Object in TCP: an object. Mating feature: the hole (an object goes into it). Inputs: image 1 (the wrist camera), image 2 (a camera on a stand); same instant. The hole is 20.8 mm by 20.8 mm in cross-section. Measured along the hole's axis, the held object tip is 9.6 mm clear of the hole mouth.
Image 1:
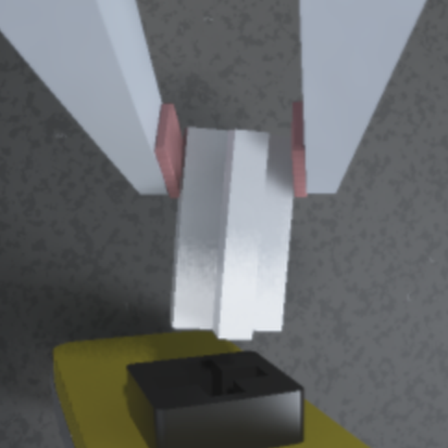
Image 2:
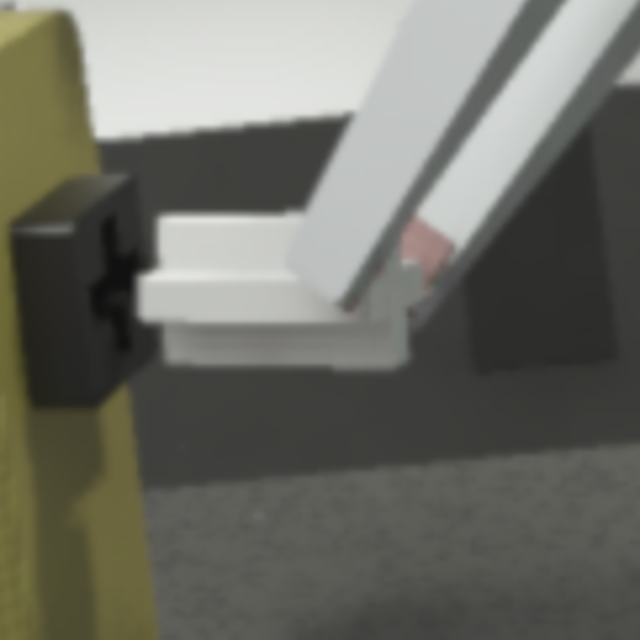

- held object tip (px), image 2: (170, 288)

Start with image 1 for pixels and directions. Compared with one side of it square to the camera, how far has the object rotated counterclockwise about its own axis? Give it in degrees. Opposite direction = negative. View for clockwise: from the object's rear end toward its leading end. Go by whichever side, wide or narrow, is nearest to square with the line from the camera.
11
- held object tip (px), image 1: (225, 325)
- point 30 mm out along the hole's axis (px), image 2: (311, 282)
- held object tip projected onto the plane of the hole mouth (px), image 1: (226, 376)
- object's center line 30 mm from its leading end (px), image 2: (362, 290)
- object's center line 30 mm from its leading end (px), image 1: (238, 161)

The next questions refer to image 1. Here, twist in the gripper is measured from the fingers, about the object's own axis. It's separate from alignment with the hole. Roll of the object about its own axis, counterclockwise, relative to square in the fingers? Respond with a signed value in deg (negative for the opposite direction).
17

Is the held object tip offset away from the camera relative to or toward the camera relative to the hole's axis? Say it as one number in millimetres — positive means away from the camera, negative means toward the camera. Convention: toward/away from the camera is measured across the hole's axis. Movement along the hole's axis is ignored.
0.3
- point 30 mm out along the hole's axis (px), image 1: (206, 215)

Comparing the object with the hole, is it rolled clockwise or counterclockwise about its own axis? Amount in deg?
clockwise, 8 degrees
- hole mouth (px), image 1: (210, 376)
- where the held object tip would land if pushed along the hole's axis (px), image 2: (108, 290)

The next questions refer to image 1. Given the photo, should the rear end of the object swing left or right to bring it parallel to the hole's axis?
left
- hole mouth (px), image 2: (116, 288)

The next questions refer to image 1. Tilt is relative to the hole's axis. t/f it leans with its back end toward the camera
false

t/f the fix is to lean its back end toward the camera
true

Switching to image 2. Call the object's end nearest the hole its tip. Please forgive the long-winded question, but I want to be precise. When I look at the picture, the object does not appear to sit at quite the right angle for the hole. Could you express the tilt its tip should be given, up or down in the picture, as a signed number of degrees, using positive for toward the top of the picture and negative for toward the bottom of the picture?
-2°

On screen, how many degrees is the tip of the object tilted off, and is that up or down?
2°, up
